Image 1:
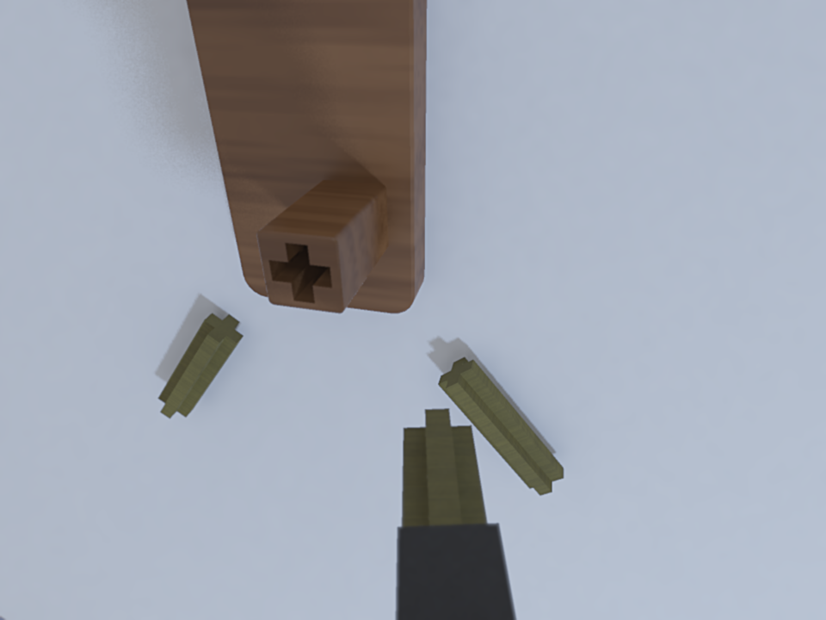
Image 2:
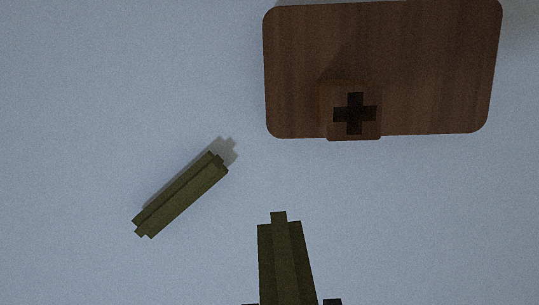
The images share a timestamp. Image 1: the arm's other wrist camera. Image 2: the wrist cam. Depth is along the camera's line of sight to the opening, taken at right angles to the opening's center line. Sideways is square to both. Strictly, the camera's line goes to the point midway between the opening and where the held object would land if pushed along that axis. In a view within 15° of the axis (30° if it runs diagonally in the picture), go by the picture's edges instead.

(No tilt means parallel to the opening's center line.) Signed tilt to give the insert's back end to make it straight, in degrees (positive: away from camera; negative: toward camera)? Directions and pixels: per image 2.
-15°

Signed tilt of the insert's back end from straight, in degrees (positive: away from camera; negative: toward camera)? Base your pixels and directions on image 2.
+15°

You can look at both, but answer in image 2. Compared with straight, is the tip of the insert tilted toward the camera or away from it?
The tip is tilted 15° toward the camera.

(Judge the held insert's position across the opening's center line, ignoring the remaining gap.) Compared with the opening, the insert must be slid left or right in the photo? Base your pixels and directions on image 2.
Right

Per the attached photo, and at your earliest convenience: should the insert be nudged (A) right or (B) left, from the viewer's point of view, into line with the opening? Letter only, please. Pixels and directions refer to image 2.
A

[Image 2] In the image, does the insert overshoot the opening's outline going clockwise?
No.

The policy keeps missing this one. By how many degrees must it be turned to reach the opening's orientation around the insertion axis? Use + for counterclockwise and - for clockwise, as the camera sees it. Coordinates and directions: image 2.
-2°

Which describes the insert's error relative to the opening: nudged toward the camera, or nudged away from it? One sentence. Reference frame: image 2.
It's nudged away from the camera.
